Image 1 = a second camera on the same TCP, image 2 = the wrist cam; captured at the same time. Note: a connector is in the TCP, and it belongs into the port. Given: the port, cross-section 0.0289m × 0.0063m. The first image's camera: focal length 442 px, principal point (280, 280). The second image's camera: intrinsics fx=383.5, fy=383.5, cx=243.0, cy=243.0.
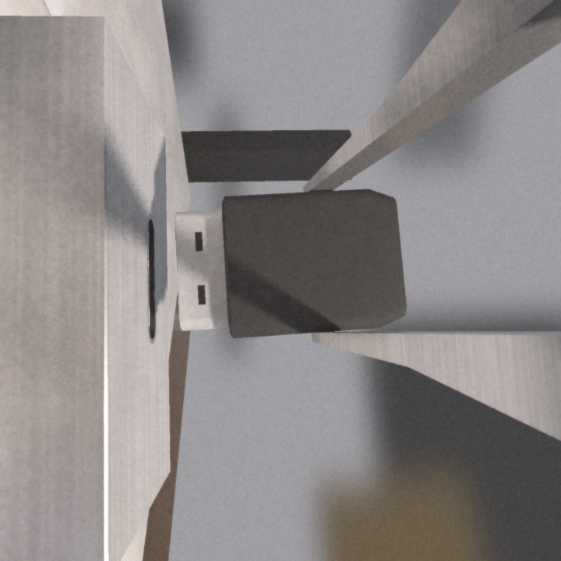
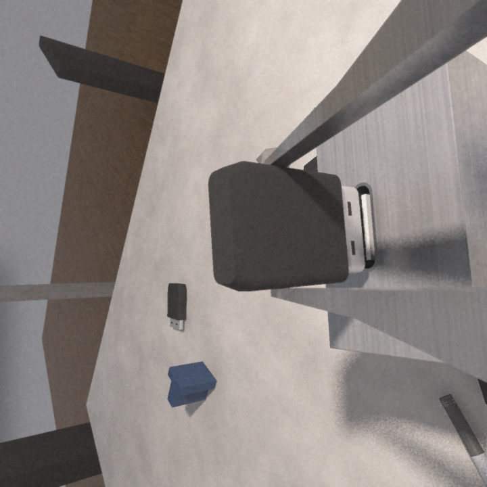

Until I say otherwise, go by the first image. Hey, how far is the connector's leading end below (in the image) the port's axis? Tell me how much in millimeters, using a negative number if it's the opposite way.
-1.6
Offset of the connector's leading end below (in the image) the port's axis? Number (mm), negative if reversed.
-1.6
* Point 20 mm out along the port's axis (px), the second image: (324, 223)
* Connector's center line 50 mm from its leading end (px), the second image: (229, 226)
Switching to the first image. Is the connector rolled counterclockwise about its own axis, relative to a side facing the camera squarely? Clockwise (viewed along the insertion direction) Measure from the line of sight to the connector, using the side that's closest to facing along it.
No
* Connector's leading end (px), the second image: (354, 229)
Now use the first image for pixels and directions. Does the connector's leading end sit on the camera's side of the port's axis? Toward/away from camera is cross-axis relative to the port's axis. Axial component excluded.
Yes
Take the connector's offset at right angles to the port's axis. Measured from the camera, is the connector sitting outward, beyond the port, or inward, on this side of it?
Inward
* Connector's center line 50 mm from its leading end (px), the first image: (384, 258)
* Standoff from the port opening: 6.6 mm
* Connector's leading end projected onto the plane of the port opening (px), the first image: (150, 271)
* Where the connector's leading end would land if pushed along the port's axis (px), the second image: (367, 230)
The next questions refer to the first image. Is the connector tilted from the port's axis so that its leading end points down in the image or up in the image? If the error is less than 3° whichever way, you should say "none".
none
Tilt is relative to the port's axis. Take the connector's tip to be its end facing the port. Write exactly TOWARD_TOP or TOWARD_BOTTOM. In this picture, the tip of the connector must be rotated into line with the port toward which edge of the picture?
TOWARD_TOP
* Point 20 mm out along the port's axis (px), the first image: (235, 275)
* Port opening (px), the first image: (151, 278)
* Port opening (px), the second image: (364, 226)
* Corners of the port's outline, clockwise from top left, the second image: (354, 188), (369, 184), (376, 267), (360, 268)
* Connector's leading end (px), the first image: (178, 271)
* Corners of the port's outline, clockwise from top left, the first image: (147, 217), (153, 222), (155, 337), (149, 338)
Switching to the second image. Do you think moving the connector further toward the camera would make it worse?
Yes
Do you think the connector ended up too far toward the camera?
Yes
